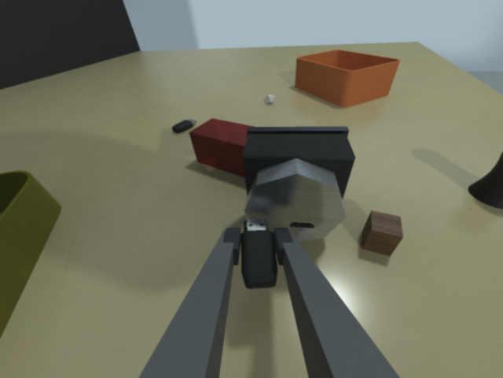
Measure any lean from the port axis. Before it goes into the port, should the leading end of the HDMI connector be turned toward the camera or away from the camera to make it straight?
away
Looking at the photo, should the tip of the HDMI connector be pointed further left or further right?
It should be pointed further right.
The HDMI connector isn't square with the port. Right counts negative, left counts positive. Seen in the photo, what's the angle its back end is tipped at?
-11°
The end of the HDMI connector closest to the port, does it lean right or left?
It leans left.
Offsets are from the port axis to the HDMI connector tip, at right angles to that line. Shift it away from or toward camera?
Away
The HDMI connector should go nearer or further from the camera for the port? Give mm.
Further, 5.8 mm.
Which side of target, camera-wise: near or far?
Near.
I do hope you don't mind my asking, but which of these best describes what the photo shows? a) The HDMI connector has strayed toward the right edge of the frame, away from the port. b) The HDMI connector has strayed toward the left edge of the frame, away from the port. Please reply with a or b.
b
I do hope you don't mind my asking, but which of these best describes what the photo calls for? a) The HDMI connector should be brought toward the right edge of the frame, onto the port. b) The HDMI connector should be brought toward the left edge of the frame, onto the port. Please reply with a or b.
a
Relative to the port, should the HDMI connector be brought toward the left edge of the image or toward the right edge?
It should be brought toward the right edge.
